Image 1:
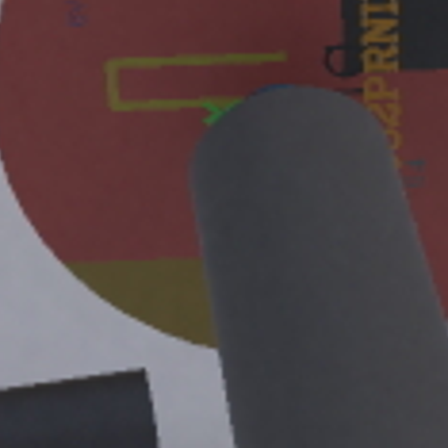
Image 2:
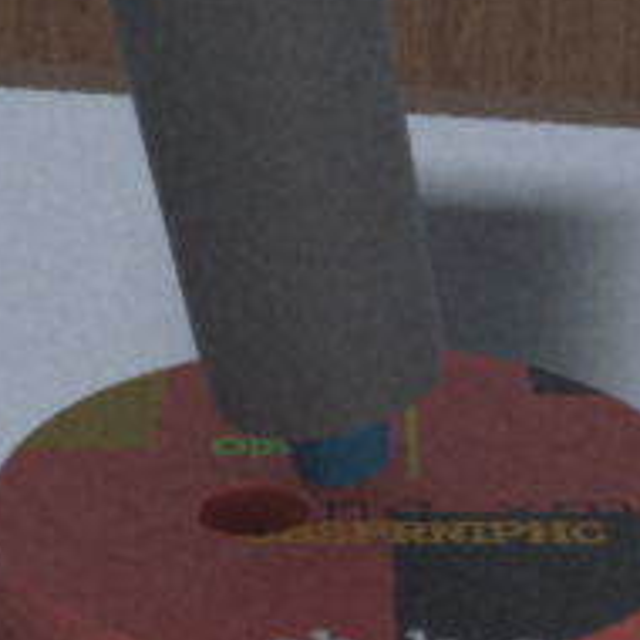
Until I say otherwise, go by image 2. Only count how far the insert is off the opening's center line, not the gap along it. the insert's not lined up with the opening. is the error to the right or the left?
to the right
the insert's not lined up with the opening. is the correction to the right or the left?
to the left
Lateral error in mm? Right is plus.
6 mm
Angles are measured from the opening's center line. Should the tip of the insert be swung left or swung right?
It should be swung left.
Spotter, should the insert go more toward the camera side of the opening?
Yes
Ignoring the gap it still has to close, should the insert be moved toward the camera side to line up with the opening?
Yes
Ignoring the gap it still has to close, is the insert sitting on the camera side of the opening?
No
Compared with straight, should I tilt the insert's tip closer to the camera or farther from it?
Closer to the camera.
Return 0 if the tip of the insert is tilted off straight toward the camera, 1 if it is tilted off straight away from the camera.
1
